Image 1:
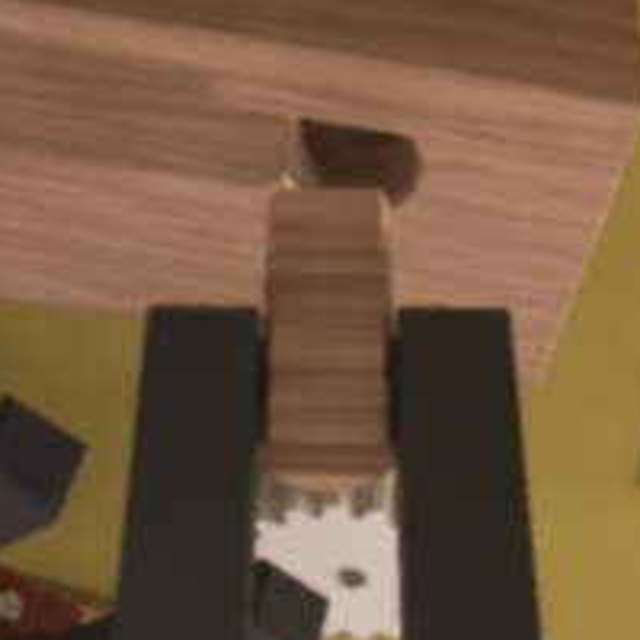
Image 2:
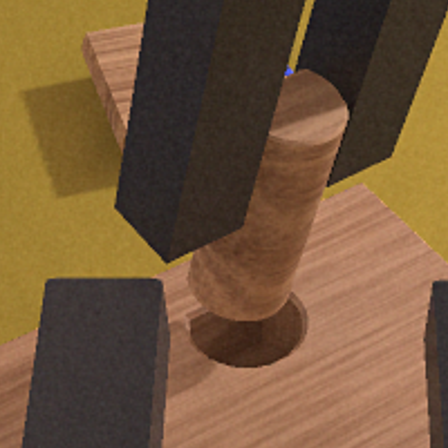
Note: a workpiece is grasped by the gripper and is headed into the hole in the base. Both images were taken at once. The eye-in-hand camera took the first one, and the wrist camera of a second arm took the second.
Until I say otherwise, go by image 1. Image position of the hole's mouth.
[348, 163]

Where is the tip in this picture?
[328, 209]

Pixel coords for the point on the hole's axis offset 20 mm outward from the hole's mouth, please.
[327, 290]

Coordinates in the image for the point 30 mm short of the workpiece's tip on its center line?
[326, 458]

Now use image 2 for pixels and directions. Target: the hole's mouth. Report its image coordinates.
[246, 320]

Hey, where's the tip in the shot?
[238, 282]

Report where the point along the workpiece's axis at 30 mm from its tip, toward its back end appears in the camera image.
[290, 101]

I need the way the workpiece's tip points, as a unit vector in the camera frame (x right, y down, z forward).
[-0.20, 0.62, 0.76]

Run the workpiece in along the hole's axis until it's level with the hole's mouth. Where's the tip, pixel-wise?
[237, 325]

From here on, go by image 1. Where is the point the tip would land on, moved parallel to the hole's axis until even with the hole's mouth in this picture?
[336, 161]

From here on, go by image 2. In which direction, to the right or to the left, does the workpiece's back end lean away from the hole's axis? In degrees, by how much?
right, 10.3 degrees

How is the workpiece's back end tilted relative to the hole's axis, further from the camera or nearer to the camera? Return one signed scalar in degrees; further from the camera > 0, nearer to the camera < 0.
-2.4

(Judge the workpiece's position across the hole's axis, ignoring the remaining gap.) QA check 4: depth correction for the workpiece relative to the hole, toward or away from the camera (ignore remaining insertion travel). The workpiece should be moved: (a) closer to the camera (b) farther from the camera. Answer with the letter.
b

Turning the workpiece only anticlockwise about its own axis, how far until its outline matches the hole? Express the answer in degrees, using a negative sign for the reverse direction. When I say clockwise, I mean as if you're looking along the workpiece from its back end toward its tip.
-6.6

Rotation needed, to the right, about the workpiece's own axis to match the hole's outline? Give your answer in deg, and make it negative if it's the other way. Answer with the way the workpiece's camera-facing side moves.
-6.6
